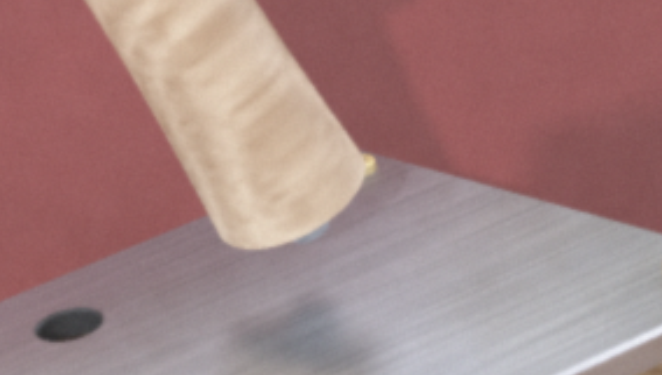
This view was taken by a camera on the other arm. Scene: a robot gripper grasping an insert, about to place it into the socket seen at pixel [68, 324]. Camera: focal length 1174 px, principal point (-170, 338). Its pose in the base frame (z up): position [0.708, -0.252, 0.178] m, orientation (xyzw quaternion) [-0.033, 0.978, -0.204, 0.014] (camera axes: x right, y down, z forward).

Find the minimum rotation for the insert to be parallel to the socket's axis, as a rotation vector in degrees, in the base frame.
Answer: [6, -15, -15]
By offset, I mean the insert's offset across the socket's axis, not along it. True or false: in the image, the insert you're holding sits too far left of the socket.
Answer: False
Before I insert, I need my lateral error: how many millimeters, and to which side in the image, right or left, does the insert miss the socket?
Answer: 30 mm, right
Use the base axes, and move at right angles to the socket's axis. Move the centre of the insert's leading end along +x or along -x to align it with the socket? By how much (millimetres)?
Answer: +x, 28 mm
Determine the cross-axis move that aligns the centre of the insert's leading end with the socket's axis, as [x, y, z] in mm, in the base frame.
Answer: [28.3, 5.7, -7.7]
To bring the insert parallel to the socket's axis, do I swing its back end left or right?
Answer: Right
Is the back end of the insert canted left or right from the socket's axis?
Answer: Left
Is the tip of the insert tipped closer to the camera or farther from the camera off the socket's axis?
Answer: Farther
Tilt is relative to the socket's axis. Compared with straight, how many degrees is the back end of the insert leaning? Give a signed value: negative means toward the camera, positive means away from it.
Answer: -9°
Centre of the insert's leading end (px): (309, 229)
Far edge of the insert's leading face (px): (305, 219)
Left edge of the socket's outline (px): (37, 330)
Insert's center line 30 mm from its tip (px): (188, 32)
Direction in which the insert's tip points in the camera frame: [0.61, 0.67, 0.42]
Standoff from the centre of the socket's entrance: 5 mm
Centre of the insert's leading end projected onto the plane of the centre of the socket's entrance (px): (314, 268)
